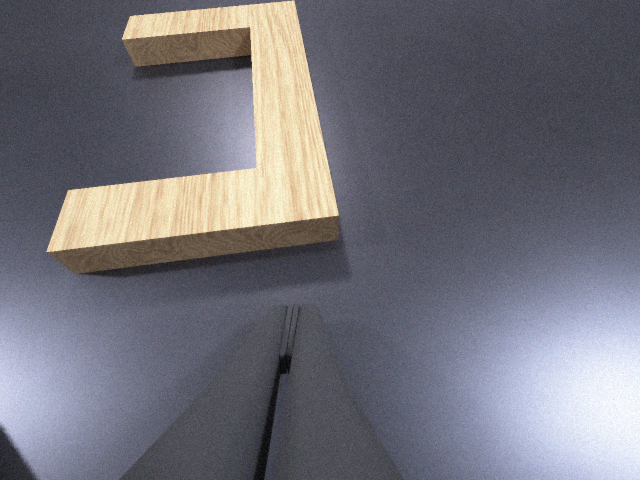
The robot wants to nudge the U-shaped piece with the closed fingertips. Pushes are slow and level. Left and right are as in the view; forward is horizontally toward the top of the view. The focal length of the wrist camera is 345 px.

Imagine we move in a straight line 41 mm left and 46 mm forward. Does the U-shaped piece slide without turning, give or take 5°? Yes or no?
No

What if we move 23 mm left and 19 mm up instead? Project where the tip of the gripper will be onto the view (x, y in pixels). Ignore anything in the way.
[199, 284]
